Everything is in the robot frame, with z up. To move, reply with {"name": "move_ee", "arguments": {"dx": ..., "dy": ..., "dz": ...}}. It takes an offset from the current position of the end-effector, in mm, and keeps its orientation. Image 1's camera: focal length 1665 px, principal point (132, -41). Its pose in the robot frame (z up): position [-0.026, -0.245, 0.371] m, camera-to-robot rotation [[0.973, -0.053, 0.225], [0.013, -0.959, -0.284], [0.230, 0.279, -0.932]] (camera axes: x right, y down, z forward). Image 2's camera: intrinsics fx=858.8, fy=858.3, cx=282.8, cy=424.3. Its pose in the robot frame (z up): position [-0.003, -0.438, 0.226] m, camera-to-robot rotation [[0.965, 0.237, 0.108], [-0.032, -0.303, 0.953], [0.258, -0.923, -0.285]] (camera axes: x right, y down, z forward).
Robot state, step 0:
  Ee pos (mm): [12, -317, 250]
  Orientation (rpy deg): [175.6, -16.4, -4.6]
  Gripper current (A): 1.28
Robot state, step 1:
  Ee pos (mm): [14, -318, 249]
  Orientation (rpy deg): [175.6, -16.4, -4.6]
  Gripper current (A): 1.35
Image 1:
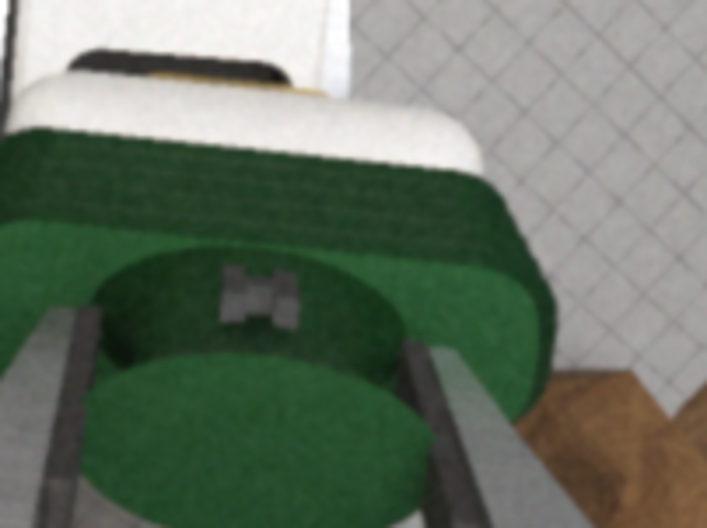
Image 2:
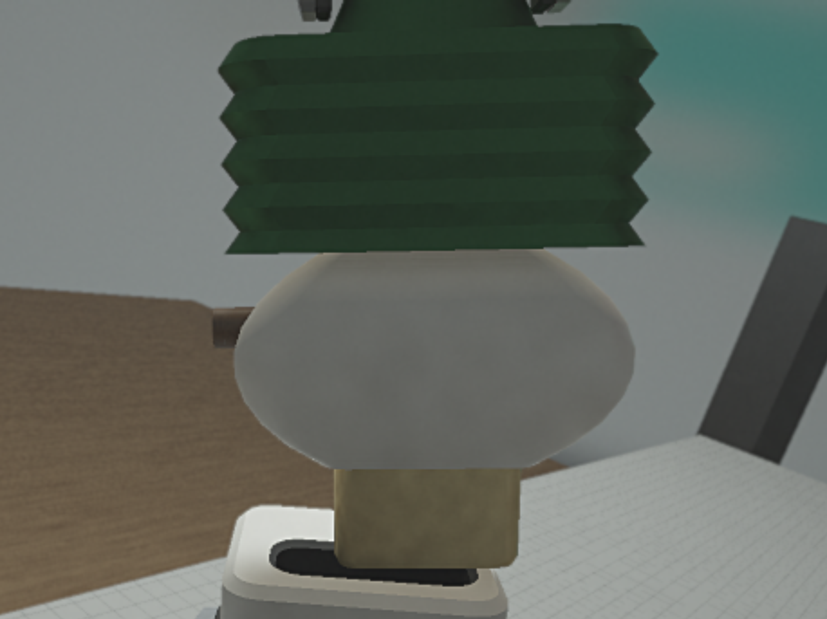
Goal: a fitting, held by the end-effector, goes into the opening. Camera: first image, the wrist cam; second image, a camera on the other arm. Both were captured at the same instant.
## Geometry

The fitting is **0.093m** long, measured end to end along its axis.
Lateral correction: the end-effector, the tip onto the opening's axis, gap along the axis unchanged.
{"name": "move_ee", "arguments": {"dx": -7, "dy": 1, "dz": -2}}
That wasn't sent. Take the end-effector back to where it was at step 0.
{"name": "move_ee", "arguments": {"dx": -2, "dy": 1, "dz": 1}}
